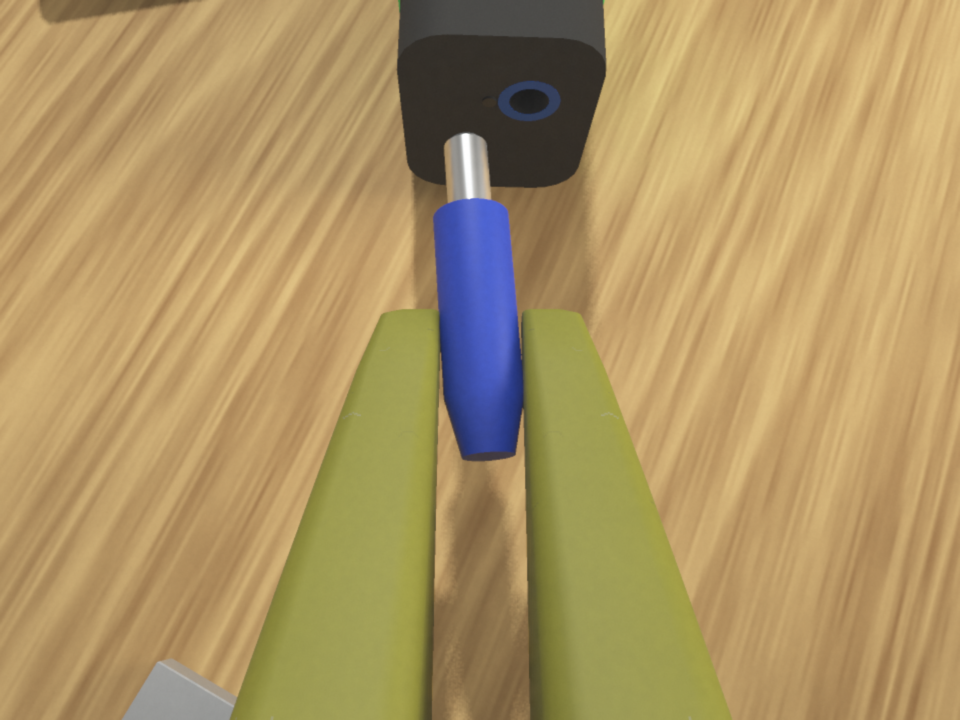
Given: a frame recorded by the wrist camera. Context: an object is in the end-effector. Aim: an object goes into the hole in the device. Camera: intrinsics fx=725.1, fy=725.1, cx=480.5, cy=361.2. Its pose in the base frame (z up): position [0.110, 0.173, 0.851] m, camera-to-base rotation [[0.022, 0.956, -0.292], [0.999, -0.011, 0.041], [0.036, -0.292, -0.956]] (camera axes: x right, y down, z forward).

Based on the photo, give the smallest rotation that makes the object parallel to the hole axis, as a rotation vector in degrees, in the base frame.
[0, 0, -5]
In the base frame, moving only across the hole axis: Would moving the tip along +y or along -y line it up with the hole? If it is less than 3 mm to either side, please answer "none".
+y
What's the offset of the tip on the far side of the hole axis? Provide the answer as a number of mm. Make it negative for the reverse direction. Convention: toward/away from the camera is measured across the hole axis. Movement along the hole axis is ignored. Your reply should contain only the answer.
-7
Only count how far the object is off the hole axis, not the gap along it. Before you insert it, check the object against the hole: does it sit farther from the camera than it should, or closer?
Closer
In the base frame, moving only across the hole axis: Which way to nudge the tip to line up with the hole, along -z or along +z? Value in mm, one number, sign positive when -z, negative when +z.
6
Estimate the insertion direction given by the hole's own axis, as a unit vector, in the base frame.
[-1.00, 0.03, 0.00]
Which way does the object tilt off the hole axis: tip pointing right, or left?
left
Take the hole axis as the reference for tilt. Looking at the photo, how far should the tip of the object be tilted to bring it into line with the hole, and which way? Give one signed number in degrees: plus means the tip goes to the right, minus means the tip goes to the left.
5°
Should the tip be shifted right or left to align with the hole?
right
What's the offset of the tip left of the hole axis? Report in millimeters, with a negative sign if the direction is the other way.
9
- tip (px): [465, 141]
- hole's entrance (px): [529, 101]
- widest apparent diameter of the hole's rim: 40 px
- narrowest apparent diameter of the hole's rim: 25 px
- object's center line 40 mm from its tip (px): [488, 447]
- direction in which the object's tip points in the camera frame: [-0.07, -0.95, 0.29]
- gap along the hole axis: 11 mm
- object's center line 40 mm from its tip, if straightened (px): [459, 448]
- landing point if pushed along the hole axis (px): [466, 69]
